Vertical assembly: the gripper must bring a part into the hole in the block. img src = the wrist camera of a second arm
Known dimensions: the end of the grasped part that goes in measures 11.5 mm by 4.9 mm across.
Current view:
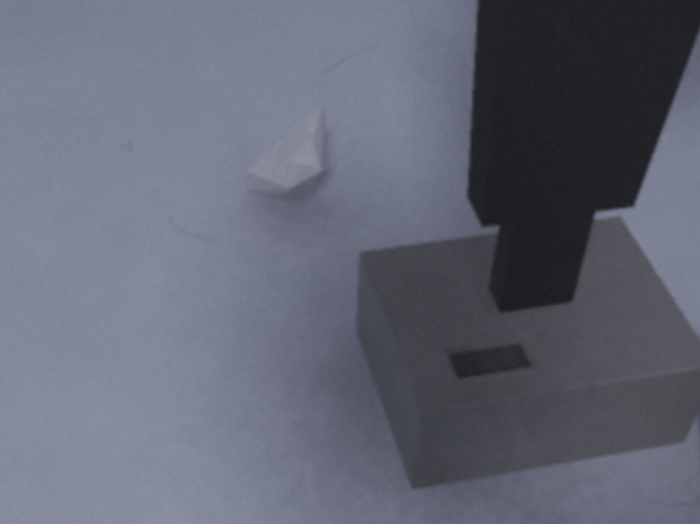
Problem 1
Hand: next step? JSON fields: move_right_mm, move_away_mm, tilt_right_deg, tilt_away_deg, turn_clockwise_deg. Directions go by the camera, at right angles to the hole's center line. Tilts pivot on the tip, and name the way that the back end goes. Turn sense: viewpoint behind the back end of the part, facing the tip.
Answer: {"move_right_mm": -4.1, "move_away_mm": -2.1, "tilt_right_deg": 0, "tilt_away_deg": 0, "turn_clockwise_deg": 0}
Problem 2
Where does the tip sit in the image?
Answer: (530, 297)
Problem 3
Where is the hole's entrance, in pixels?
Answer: (490, 357)
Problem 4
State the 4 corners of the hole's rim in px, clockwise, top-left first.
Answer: (448, 351), (521, 340), (533, 363), (458, 375)
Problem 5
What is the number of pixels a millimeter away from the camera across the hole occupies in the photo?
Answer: 4.5
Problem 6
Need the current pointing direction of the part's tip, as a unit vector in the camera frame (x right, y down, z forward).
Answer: [-0.01, 0.62, 0.78]
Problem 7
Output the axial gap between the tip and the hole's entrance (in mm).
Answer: 11.3 mm
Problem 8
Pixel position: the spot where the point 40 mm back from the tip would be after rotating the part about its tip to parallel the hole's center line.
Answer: (585, 37)
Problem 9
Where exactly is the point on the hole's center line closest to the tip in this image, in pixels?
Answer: (500, 302)
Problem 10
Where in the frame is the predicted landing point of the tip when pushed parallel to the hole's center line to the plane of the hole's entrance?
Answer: (518, 352)
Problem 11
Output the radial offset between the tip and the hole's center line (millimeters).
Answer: 4.6 mm
